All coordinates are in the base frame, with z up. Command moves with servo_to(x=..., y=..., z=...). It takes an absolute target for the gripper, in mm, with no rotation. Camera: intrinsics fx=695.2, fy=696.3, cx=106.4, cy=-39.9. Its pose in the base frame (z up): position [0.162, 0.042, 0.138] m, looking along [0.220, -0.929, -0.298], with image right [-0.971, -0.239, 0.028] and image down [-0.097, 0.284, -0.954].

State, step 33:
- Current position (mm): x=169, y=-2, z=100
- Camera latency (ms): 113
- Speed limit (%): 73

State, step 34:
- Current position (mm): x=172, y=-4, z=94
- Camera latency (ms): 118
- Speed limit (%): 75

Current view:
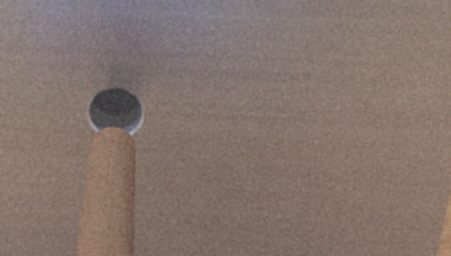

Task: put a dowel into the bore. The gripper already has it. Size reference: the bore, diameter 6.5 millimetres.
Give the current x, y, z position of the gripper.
x=172, y=-4, z=94
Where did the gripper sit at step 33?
x=169, y=-2, z=100
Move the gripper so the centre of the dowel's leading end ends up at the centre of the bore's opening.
servo_to(x=173, y=-11, z=94)
